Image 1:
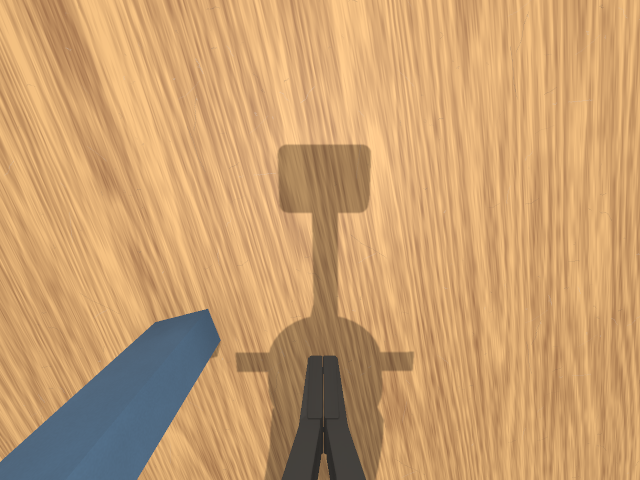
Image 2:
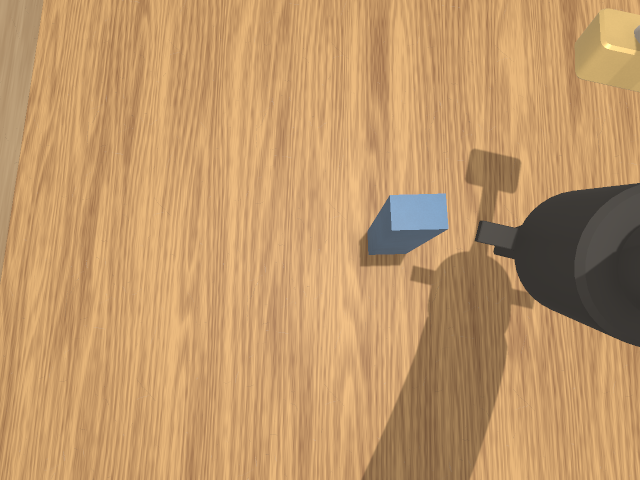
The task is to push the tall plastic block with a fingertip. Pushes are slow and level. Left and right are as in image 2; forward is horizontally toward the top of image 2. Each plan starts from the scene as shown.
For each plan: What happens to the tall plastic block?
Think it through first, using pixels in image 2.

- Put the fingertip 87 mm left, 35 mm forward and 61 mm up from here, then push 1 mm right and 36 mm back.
Center of mass: [399, 230]
Path: [411, 176] to [415, 229]
The push is 115 mm up, and the edge of the base is 12 mm past the center of mass.
Tipping takes table friction over about 0.1, and most tables have more.
Answer: It starts to tip over.

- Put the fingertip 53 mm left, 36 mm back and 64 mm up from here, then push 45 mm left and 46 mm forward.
Center of mass: [399, 230]
Path: [471, 281] to [398, 211]
The push is 118 mm up, and the edge of the base is 13 mm past the center of mass.
Tipping takes table friction over about 0.1, and most tables have more.
Answer: It starts to tip over.
